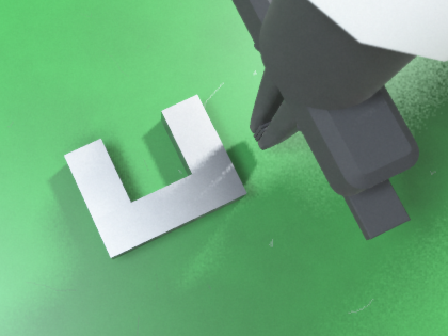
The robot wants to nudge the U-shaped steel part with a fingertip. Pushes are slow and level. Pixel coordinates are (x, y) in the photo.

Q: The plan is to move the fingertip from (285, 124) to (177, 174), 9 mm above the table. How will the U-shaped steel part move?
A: It slides along with almost no turn.
